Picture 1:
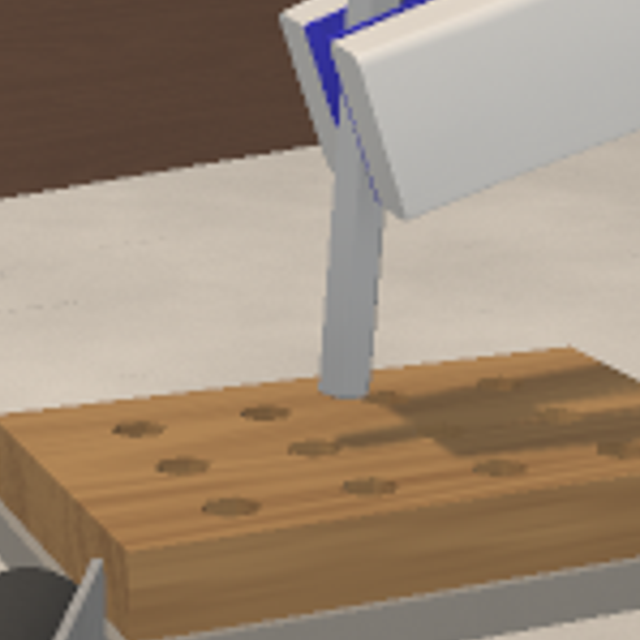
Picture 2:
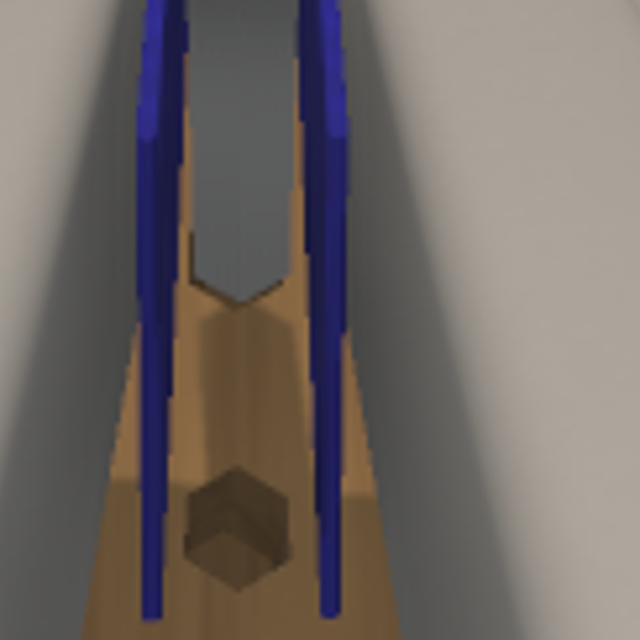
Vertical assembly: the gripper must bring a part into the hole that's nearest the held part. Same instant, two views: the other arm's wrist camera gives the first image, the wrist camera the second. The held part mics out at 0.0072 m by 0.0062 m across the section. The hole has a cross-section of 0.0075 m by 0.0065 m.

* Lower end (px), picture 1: (344, 391)
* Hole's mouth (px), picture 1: (315, 448)
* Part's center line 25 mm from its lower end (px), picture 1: (359, 202)
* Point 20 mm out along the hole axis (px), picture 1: (314, 296)
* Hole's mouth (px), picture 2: (235, 258)
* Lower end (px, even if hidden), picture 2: (241, 252)
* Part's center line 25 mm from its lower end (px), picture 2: (242, 26)
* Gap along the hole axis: 7.2 mm
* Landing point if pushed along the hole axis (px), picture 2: (230, 312)
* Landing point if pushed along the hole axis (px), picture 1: (344, 445)

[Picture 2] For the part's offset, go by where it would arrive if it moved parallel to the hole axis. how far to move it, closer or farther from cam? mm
farther, 3.8 mm

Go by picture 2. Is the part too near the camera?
Yes

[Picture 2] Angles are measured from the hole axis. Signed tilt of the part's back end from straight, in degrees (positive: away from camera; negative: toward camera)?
-3°

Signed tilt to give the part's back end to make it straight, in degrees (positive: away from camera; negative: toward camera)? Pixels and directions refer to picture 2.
+3°

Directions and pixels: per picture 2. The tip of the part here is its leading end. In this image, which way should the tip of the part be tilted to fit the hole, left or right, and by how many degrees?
Left, 5 degrees

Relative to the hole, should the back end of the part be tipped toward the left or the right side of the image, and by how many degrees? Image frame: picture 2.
Toward the right side, 5 degrees

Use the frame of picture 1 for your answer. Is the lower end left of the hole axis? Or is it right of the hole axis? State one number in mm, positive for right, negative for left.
3.7

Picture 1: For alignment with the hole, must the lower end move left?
Yes
